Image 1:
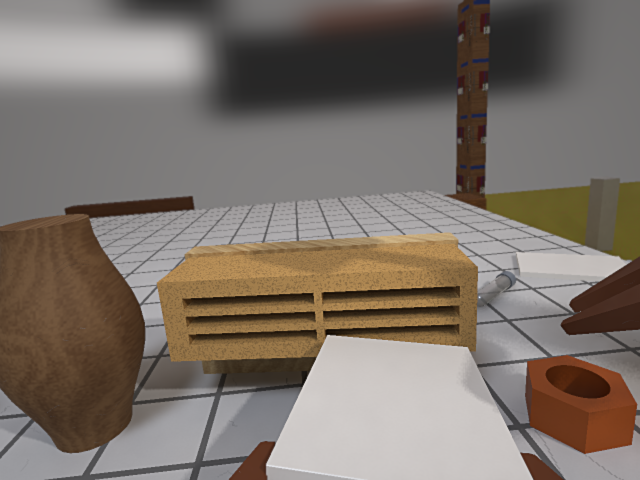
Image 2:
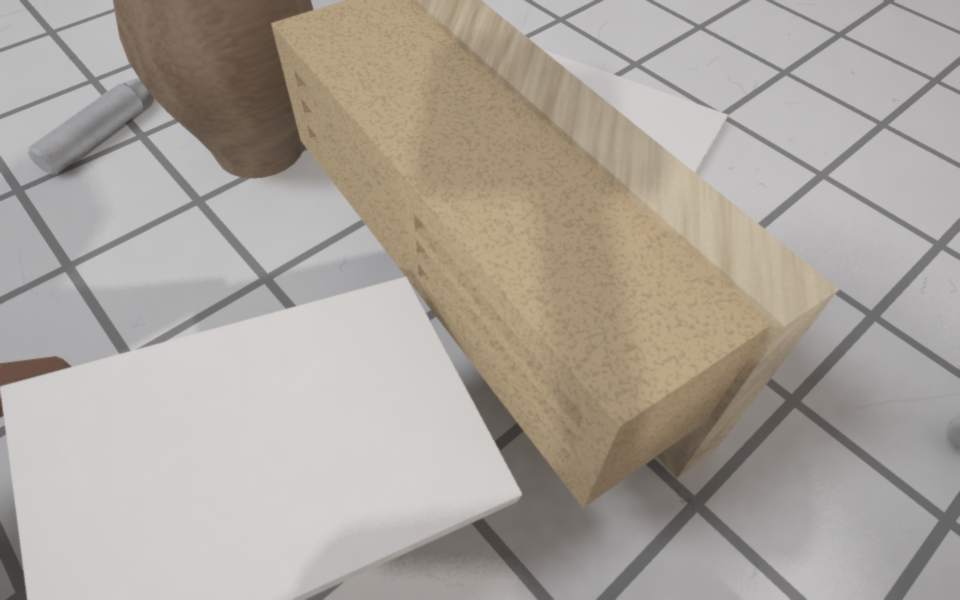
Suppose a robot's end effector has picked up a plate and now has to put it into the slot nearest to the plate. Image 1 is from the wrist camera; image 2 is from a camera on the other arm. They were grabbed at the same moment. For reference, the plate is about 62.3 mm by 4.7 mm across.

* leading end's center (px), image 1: [395, 345]
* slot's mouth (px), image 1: [391, 332]
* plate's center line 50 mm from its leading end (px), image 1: [395, 403]
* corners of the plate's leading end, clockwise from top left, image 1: [327, 334], [467, 346], [466, 357], [327, 344]
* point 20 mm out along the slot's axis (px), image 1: [396, 355]
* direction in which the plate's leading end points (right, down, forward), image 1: [0.18, -0.09, 0.98]
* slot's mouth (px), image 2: [486, 356]
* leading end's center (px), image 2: [457, 379]
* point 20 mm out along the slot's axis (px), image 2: [414, 397]
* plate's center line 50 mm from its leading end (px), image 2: [243, 455]
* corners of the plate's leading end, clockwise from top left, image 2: [406, 276], [522, 493], [517, 501], [405, 287]
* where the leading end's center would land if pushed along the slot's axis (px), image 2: [487, 362]
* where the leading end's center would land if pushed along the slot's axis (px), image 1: [392, 336]
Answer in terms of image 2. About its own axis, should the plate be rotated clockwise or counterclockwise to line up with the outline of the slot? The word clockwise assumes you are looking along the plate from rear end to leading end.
counterclockwise
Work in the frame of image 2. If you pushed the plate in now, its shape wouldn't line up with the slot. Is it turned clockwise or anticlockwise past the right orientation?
It's turned clockwise past it.
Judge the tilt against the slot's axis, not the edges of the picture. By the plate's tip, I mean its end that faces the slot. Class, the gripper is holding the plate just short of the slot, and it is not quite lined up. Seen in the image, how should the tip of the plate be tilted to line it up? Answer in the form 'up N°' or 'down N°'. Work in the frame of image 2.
up 9.8°
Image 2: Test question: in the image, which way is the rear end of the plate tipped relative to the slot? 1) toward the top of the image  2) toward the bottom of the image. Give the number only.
1
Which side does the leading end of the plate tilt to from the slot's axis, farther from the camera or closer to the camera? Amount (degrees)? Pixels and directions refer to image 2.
farther, 5.3 deg
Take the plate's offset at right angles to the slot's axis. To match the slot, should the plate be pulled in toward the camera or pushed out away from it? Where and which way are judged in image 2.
Pulled in
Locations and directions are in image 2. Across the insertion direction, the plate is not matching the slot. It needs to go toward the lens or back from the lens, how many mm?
Toward the lens, 1.6 mm.
